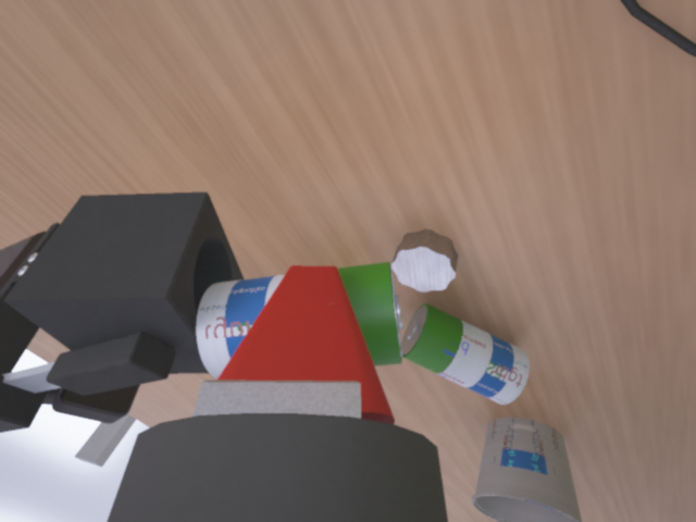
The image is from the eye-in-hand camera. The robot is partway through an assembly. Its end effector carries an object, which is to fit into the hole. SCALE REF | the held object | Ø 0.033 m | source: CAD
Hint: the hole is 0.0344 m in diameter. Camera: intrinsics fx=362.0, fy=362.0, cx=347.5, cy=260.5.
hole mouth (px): [215, 285]
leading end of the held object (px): [222, 329]
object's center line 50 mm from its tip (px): [363, 315]
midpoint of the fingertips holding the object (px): [317, 305]
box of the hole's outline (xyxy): [193, 237, 232, 334]
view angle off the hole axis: 68°
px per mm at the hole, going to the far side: 1.1
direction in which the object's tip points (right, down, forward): [-0.98, 0.12, 0.14]
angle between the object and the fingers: 90°
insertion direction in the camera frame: [-1.00, 0.02, 0.03]
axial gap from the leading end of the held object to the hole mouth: 3 mm
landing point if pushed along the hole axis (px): [213, 330]
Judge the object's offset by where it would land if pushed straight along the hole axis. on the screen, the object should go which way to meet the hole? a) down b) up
b
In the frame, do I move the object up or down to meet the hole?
up
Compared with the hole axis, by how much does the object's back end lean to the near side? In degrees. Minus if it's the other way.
7
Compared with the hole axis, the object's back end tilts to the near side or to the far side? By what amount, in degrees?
near side, 7°
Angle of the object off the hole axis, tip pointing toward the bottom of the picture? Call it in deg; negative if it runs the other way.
5
